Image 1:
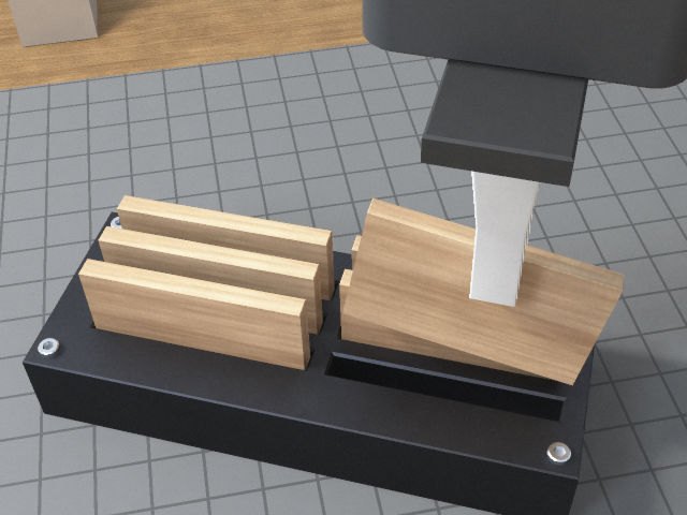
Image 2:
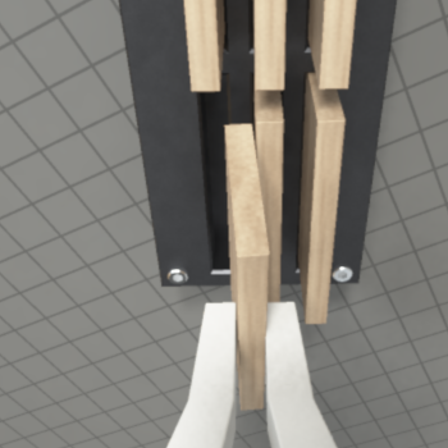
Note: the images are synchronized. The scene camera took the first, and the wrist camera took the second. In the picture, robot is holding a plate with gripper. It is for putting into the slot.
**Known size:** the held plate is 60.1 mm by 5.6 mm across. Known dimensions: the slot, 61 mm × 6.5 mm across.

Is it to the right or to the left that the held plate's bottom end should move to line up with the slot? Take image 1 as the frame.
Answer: Left

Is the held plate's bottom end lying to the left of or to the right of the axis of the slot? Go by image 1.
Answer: Right

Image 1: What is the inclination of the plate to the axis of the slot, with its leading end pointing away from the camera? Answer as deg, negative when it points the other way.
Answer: -3

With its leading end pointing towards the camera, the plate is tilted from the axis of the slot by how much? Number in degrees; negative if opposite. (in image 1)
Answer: 3

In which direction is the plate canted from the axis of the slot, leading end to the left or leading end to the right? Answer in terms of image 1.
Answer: Left

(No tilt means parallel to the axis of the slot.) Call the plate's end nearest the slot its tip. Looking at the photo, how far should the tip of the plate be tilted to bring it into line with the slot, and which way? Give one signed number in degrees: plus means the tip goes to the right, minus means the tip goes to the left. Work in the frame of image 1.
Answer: 10°

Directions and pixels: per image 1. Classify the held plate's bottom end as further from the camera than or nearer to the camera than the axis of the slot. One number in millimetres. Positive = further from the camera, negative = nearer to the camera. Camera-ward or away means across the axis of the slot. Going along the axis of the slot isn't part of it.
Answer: 5.3

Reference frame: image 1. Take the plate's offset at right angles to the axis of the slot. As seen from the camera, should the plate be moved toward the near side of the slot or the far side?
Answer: near
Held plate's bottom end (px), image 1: (458, 341)
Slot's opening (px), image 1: (444, 386)
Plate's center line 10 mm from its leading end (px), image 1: (468, 315)
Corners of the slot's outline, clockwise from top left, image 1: (333, 354), (564, 399), (561, 420), (327, 373)
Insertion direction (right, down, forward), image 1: [0.02, 0.68, 0.73]
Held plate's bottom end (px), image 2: (239, 220)
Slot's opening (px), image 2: (218, 186)
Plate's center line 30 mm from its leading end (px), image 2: (250, 324)
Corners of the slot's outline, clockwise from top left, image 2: (198, 76), (226, 75), (235, 271), (212, 272)
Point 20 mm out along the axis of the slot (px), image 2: (216, 234)
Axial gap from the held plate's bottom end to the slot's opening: 12.4 mm
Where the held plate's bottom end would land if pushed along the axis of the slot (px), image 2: (240, 191)
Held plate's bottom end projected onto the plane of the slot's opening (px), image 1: (455, 370)
